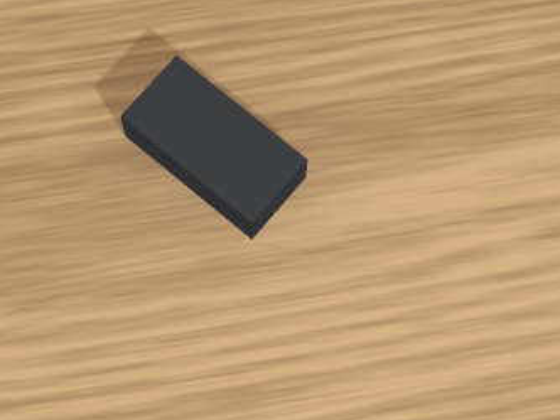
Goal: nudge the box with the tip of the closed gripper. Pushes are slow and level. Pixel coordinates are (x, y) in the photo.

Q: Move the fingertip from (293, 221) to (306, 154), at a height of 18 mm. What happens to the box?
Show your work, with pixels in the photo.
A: In the photo, it goes mostly up.
The center of mass is at (214, 147). Projected to the push's height, it's at (213, 142).
The push's line passes right of the center of mass.
Pushing up, right of the center of mass, turns it counterclockwise.
Answer: It slides, and turns counterclockwise by about 20° (seen from above).
